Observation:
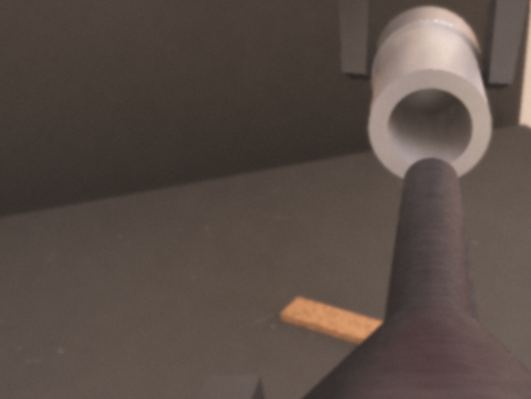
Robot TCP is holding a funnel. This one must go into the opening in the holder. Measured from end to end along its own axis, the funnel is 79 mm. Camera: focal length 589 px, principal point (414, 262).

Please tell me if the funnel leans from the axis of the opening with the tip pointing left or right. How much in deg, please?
Right, 1°

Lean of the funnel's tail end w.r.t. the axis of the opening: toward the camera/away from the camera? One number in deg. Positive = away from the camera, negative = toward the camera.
1

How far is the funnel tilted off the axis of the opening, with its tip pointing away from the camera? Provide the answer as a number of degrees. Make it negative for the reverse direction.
-1

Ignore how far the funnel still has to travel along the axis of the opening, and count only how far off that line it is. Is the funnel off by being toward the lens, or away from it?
Away from the lens, 3.7 mm.

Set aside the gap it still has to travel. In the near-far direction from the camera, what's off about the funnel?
It's too far from the camera.

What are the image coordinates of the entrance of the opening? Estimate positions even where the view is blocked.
(430, 130)

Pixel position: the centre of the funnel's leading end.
(431, 182)

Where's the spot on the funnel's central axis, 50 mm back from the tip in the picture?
(430, 355)

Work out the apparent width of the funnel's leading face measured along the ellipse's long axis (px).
55 px

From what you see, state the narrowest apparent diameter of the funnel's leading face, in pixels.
48 px

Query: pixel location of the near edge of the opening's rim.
(428, 88)

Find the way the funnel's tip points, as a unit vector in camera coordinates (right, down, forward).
[0.02, -0.61, 0.79]

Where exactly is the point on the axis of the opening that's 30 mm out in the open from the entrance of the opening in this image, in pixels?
(432, 195)

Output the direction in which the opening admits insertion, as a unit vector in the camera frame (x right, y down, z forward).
[0.00, -0.60, 0.80]

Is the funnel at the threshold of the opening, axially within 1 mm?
No

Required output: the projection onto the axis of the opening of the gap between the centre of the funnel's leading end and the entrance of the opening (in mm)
18.5 mm

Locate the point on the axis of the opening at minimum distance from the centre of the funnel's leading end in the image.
(431, 167)

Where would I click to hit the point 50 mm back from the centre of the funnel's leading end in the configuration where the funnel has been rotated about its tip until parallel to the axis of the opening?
(438, 352)

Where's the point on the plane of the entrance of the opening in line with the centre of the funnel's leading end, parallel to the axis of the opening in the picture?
(429, 144)

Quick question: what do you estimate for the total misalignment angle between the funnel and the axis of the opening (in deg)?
1°
